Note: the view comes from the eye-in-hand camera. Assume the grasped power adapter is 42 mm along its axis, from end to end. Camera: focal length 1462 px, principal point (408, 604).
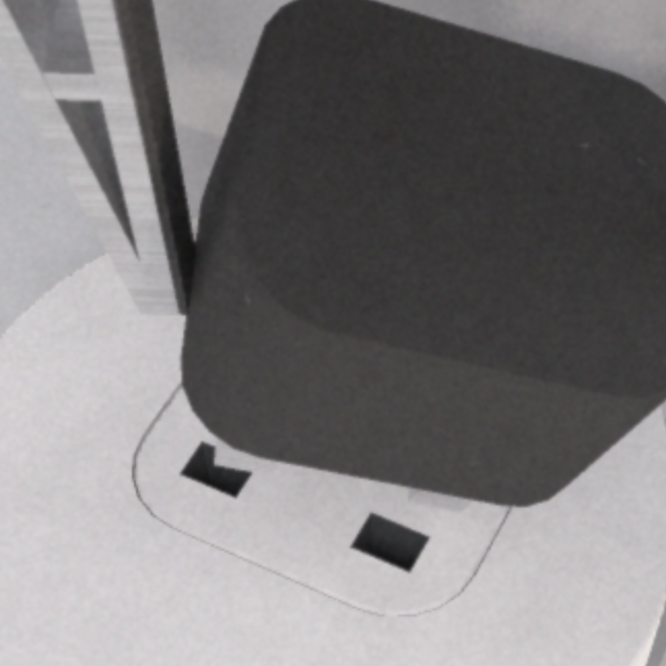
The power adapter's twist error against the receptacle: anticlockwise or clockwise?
The twist error is anticlockwise.
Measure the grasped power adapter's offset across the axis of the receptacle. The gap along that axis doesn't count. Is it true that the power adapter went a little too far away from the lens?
Yes
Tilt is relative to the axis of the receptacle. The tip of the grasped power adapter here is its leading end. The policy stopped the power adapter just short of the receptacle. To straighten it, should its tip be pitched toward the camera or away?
Its tip should be pitched toward the camera.
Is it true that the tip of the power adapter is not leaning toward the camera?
Yes
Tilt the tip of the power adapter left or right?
Right
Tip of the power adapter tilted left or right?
Left
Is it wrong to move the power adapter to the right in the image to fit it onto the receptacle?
Yes
